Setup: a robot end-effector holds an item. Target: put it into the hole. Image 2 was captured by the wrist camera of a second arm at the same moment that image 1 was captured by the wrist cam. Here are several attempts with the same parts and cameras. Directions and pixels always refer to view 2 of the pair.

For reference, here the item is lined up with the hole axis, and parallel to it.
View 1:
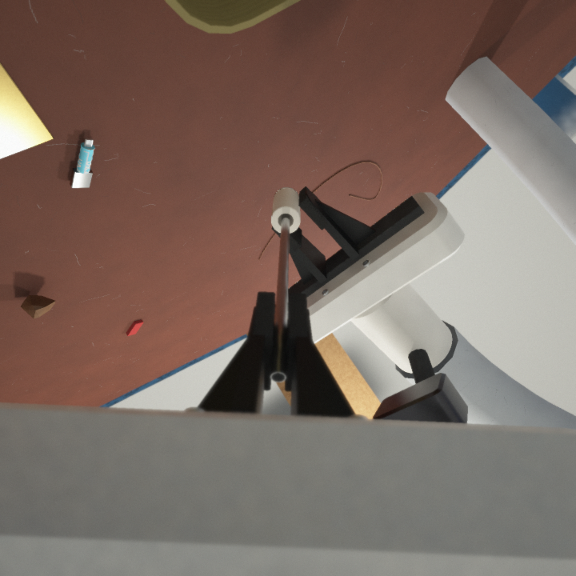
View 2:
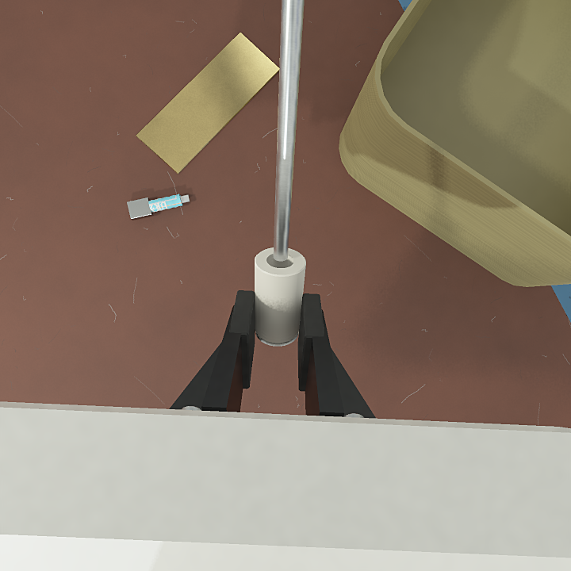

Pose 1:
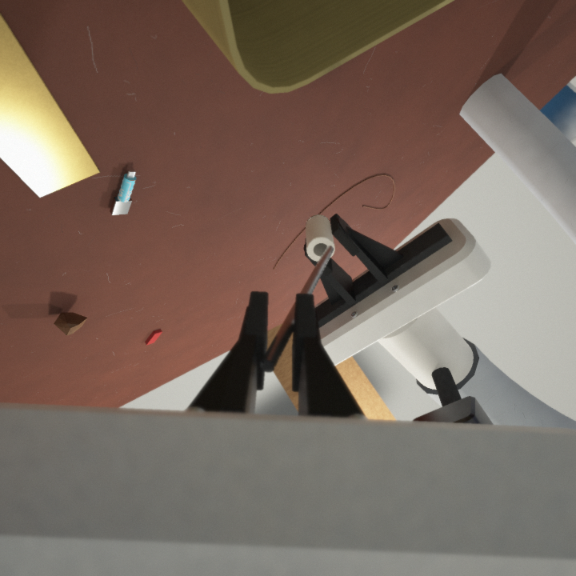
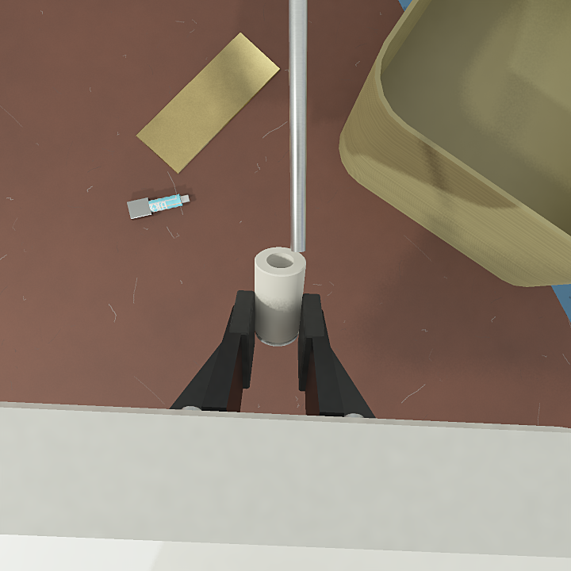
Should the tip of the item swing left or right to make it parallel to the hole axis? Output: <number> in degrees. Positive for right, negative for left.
-4
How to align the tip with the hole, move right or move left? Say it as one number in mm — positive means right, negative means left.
-5.7
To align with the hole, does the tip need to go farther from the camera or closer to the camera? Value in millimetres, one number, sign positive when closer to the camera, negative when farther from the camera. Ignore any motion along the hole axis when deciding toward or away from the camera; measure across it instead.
-0.9
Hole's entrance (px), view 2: [280, 260]

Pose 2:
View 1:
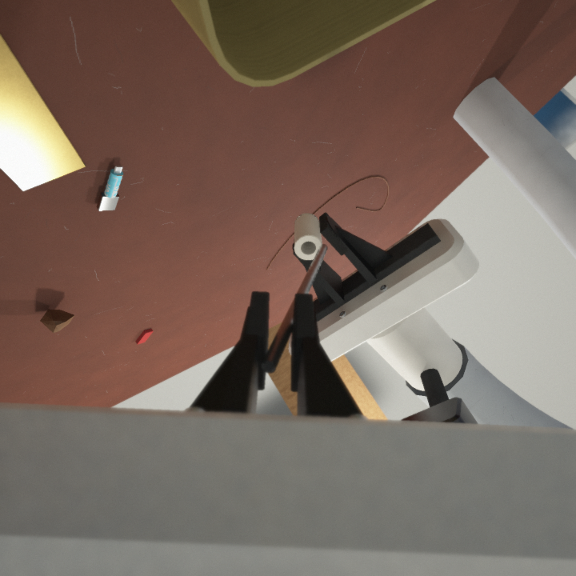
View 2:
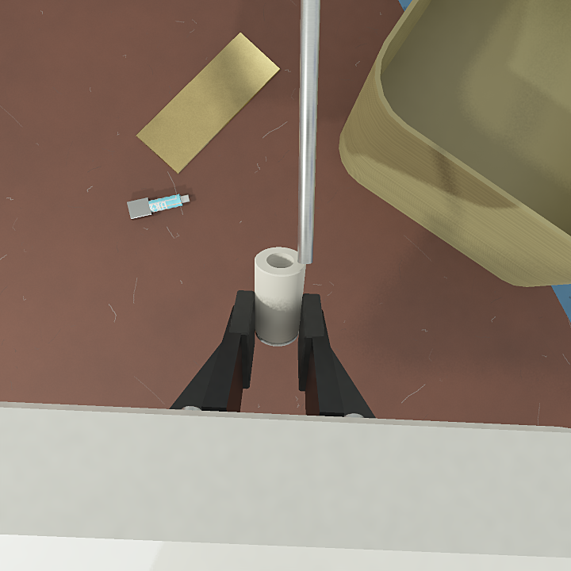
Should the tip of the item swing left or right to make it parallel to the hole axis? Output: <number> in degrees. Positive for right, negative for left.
-4
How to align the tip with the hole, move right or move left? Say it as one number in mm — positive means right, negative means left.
-8.2
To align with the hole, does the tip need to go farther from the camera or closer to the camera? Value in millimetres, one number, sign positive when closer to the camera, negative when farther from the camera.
-4.3
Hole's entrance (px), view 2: [280, 260]

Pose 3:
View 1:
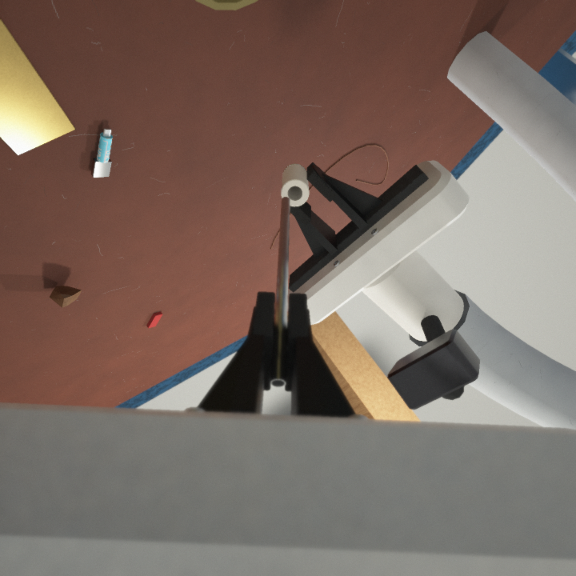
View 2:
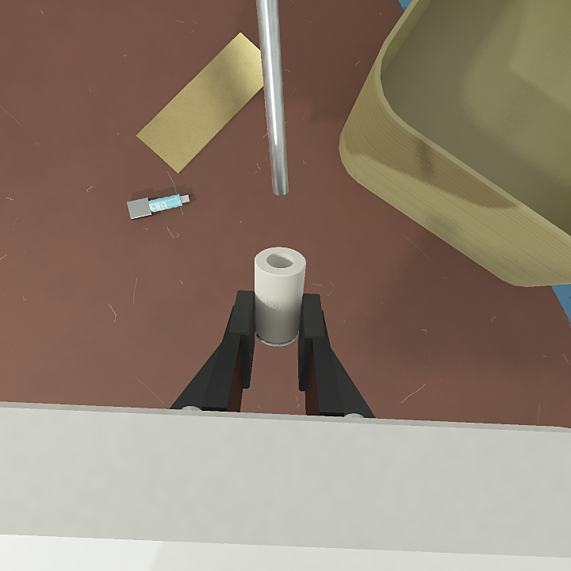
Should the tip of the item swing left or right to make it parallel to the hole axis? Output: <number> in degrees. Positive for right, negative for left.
-6
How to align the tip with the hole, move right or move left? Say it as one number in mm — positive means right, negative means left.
0.9
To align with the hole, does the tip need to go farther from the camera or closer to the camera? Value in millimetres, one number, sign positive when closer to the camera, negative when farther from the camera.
6.5
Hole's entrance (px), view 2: [280, 260]

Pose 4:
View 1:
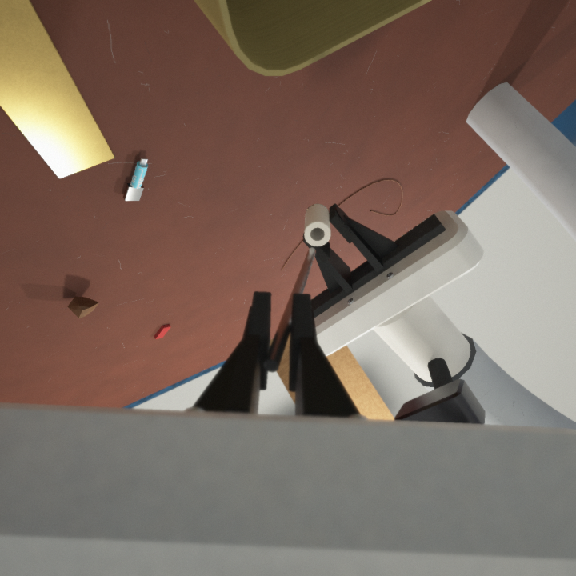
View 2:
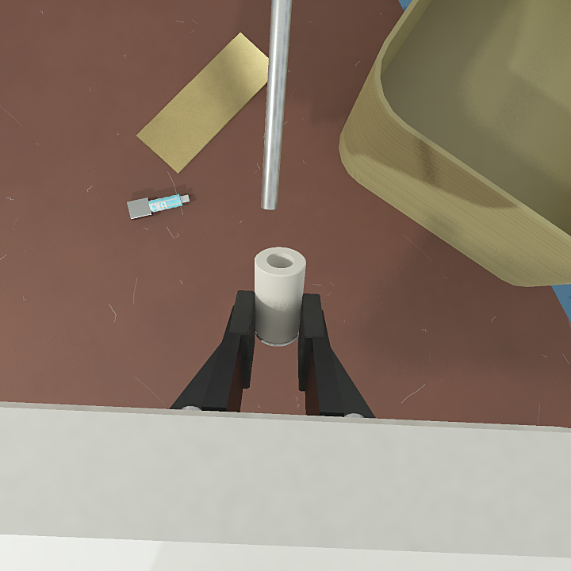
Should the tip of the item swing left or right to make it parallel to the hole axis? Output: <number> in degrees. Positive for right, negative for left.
2
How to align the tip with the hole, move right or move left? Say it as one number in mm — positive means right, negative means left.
4.2
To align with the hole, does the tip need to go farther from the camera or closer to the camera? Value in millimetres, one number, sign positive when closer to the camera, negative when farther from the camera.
0.2
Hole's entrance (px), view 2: [280, 260]

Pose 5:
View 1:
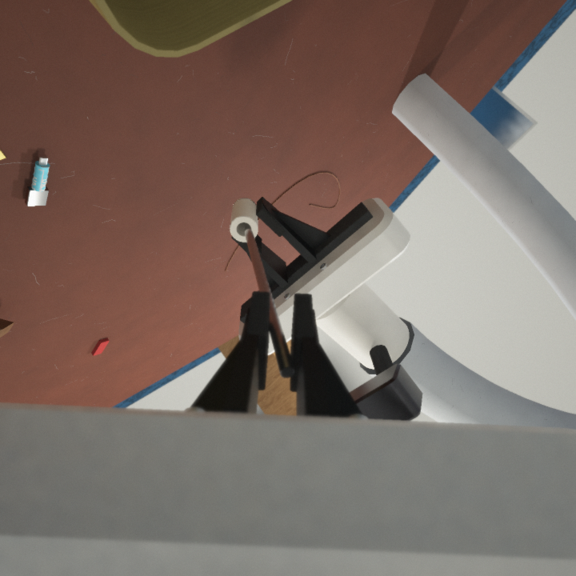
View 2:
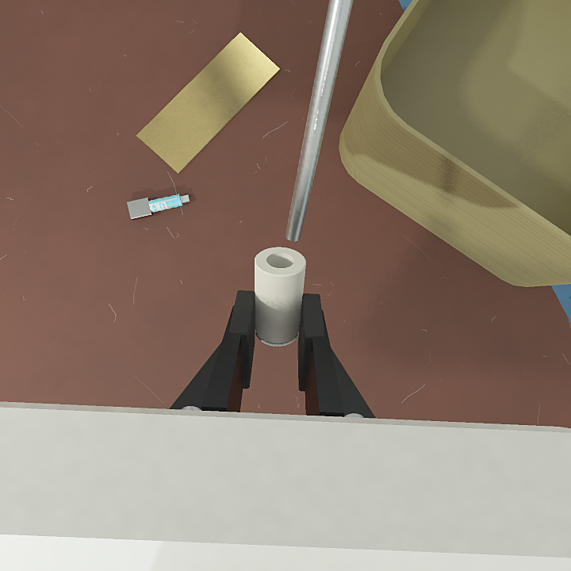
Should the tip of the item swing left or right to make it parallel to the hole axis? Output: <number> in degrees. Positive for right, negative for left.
6
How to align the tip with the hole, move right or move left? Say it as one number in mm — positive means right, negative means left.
-3.6
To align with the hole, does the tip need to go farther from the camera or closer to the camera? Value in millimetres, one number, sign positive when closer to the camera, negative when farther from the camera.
-0.6
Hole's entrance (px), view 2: [280, 260]
